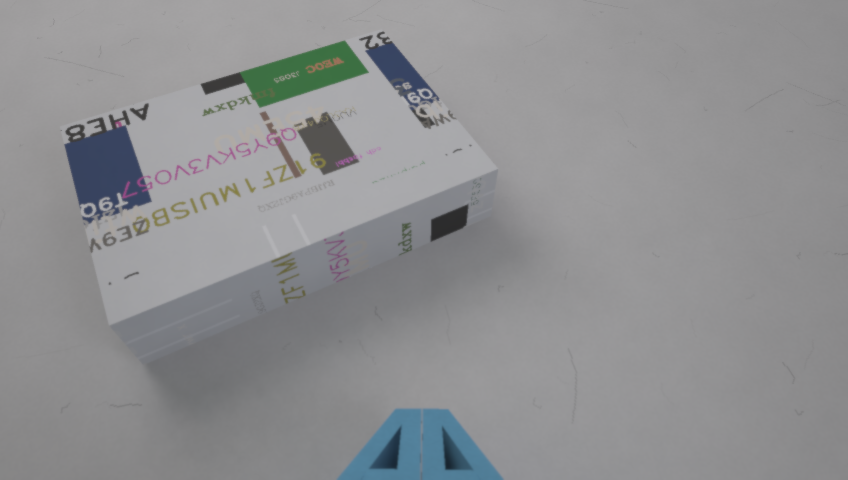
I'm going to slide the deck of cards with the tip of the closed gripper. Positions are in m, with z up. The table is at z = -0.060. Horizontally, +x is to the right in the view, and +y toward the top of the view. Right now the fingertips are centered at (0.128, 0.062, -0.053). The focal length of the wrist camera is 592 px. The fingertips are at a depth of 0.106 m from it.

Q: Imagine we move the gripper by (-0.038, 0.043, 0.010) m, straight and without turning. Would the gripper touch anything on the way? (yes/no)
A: yes
